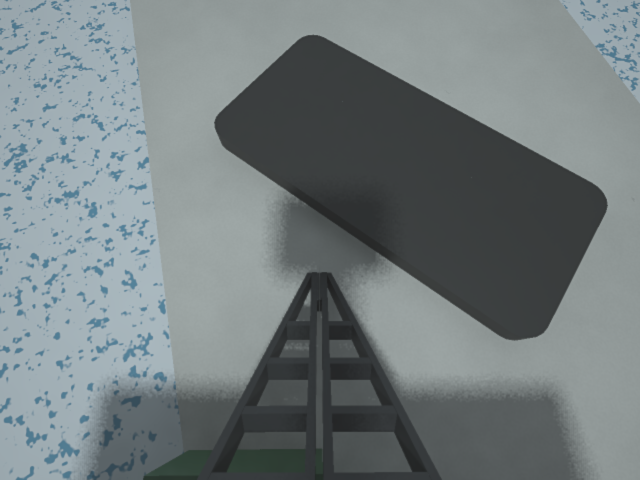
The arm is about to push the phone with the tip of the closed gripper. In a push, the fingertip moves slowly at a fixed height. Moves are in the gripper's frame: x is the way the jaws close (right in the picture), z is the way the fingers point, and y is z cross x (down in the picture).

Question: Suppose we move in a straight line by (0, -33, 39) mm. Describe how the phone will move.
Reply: It slides, and turns clockwise by about 20° (seen from above).
